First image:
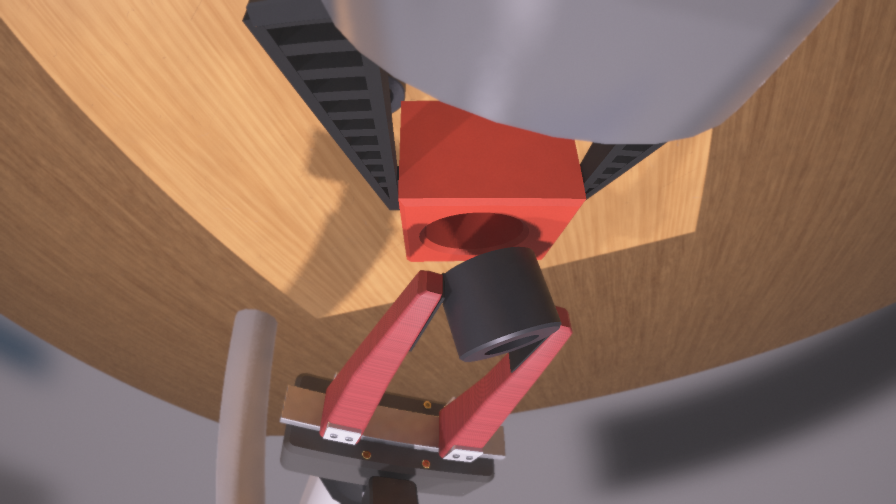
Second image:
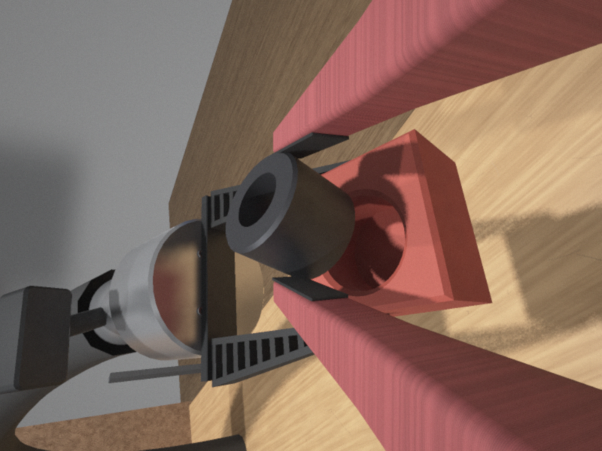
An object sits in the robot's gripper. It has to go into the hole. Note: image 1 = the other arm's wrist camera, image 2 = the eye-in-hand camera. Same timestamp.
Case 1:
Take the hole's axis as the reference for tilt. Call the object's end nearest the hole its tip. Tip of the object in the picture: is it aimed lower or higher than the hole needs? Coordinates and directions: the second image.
lower
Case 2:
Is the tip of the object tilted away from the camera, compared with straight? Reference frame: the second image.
No
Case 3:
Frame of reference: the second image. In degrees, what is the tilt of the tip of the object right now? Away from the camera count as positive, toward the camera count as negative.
-9.4°
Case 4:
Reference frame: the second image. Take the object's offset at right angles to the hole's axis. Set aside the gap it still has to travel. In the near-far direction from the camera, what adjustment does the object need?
Move it nearer the camera.
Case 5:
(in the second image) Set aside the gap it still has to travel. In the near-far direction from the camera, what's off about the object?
It's too far from the camera.
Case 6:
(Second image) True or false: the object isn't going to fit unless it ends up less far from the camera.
True
